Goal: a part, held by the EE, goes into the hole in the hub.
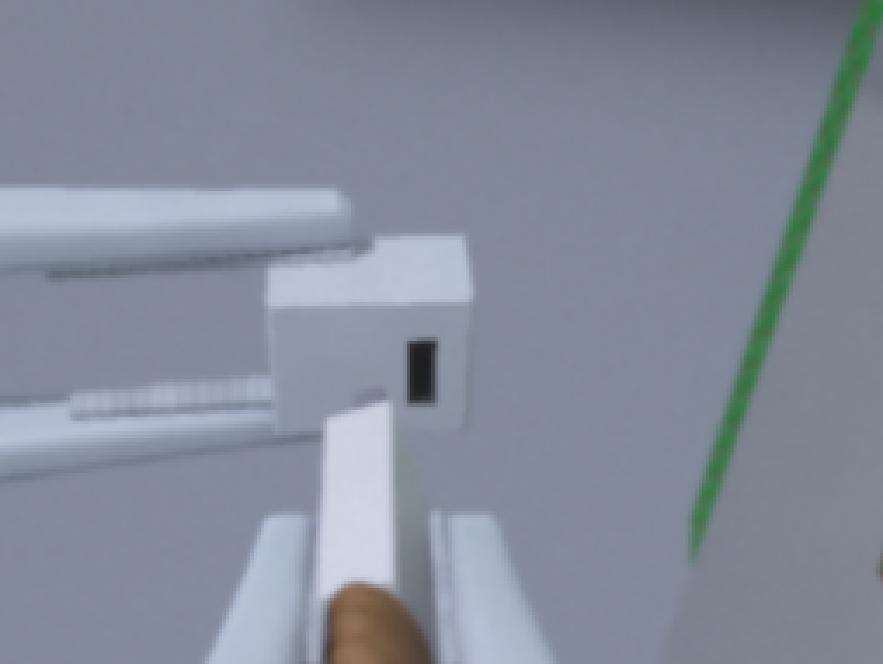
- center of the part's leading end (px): (380, 414)
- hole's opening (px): (421, 373)
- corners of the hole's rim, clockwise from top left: (407, 340), (437, 339), (435, 405), (406, 405)
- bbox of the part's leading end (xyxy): [359, 385, 400, 442]
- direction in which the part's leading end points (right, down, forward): [0.03, -0.62, 0.78]
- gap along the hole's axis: 7.4 mm
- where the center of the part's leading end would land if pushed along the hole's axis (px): (378, 380)
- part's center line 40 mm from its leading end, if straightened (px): (394, 641)
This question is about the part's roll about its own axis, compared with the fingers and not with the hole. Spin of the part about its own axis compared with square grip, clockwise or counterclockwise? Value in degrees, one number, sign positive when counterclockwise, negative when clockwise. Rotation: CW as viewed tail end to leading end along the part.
18
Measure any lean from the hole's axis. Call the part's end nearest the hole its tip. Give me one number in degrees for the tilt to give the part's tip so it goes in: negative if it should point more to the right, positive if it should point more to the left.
+2°
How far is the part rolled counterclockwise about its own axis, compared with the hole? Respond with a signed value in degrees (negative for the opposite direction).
18
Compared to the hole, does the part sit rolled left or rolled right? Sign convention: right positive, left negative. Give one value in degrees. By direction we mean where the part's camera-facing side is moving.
-18
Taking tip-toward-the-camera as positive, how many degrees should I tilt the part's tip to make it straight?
2 degrees
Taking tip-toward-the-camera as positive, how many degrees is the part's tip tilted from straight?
-2 degrees
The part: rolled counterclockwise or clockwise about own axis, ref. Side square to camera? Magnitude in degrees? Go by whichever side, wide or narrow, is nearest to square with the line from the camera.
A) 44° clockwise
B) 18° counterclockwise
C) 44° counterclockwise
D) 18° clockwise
B
